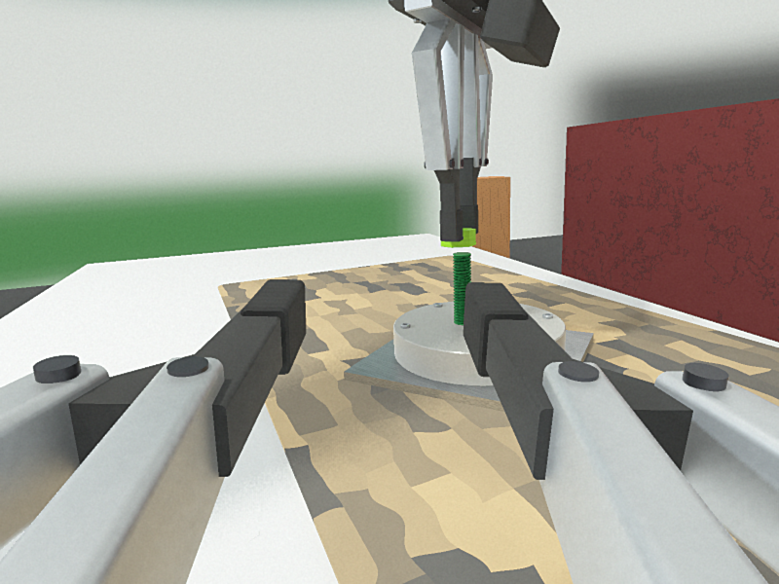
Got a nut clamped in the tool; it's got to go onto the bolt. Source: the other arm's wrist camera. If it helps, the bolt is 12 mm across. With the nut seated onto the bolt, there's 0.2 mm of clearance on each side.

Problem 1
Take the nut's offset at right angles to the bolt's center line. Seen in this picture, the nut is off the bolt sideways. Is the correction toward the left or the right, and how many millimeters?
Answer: Toward the right, 2.1 mm
